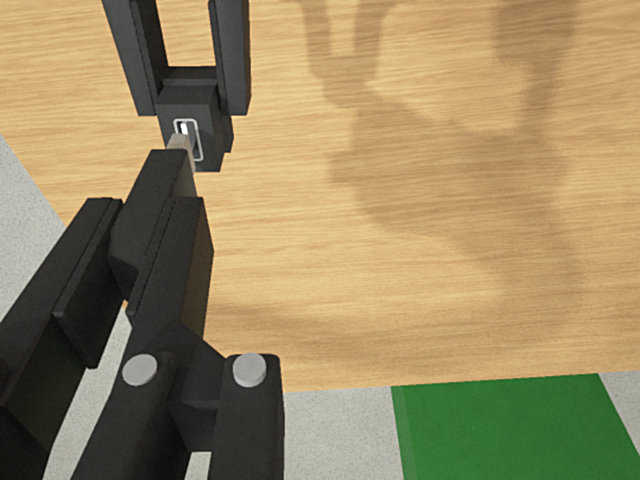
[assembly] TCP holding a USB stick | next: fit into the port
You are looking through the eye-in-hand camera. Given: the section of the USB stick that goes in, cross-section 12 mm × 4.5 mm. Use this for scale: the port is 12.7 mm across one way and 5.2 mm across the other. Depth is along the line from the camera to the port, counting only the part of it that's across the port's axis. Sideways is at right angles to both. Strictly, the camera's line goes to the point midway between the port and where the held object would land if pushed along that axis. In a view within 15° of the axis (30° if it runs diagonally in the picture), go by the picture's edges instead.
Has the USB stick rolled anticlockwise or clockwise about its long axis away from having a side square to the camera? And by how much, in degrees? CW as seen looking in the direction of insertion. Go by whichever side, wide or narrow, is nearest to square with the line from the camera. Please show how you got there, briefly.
Across its tip, its midline runs from (176,152) to (192,151)
Square to the camera, that would run from (176,148) to (192,155)
So it's rolled about 28° anticlockwise
Final answer: Anticlockwise, 28°
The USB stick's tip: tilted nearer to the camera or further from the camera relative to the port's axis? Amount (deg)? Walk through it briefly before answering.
If it were straight, the USB stick would be seen about 34° from end-on
It's seen about 34° from end-on
Its rear end leans 34 - 34 = 0°
Final answer: 0°
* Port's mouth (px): (188,140)
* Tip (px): (184,151)
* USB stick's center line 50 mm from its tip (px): (135,279)
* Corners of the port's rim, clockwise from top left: (175,121), (193,120), (201,158), (184,158)
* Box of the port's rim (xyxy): [175, 120, 201, 158]
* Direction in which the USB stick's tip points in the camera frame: [-0.02, -0.67, 0.74]
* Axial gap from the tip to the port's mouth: 6.6 mm
